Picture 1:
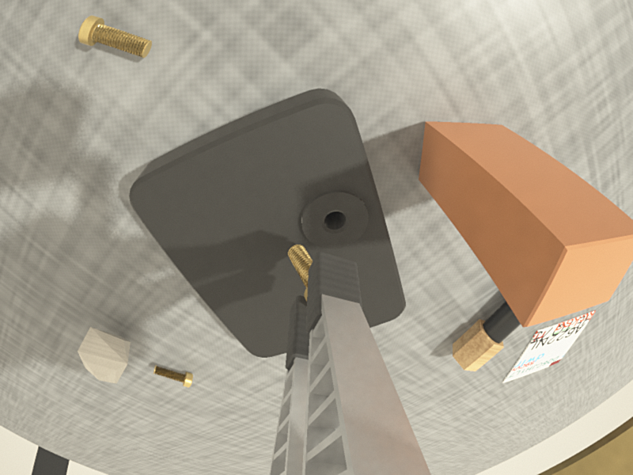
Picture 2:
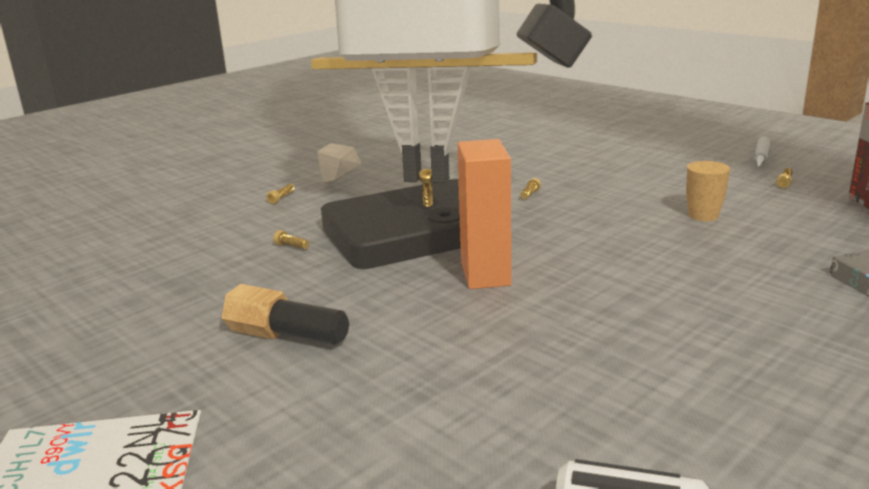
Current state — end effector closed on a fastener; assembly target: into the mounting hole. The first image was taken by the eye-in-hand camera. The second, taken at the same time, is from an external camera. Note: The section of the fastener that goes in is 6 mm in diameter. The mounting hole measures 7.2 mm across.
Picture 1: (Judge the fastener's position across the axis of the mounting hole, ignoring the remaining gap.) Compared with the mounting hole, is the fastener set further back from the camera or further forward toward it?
Further back

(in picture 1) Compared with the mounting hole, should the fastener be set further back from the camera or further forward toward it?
Further forward

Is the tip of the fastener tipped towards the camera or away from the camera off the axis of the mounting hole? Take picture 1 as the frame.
towards

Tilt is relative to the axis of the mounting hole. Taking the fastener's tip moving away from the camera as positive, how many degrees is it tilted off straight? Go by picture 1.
-4°
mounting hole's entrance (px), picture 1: (335, 222)
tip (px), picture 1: (296, 251)
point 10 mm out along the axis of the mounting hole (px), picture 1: (340, 240)
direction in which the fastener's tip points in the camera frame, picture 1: [-0.39, -0.56, 0.73]
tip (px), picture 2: (428, 203)
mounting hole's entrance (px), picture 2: (444, 213)
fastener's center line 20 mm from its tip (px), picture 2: (426, 177)
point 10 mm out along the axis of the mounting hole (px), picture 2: (444, 198)
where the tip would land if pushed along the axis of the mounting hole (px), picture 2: (428, 207)
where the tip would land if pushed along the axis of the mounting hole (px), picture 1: (295, 247)
